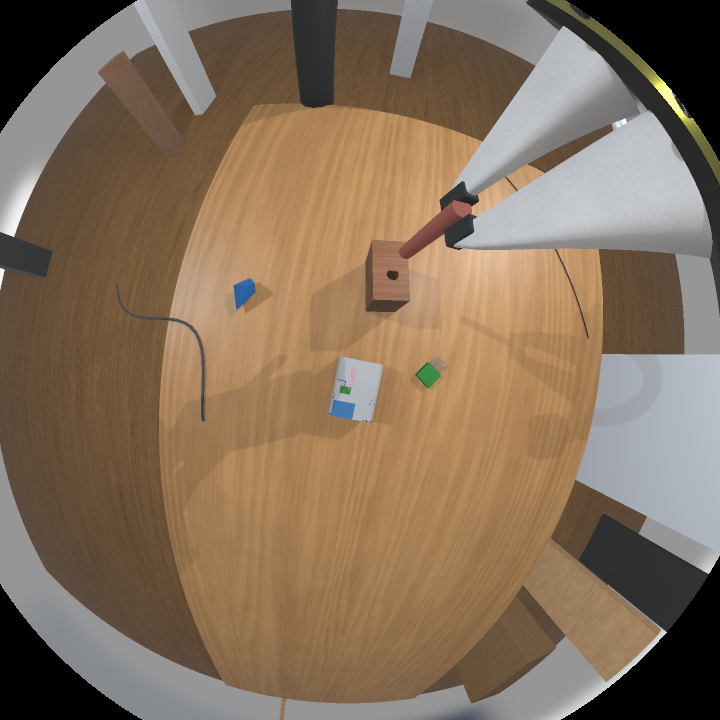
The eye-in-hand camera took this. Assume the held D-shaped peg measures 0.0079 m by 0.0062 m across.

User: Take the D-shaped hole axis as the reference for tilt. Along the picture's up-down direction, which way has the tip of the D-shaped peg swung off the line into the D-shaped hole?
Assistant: Upward
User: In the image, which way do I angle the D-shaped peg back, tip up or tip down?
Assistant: Tip down
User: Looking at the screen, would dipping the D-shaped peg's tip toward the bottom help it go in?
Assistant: Yes
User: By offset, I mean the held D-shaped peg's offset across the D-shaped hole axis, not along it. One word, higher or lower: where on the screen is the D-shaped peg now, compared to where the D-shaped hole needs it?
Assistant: higher
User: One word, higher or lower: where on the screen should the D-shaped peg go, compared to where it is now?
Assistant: lower
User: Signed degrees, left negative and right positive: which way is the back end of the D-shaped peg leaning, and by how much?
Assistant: +4°
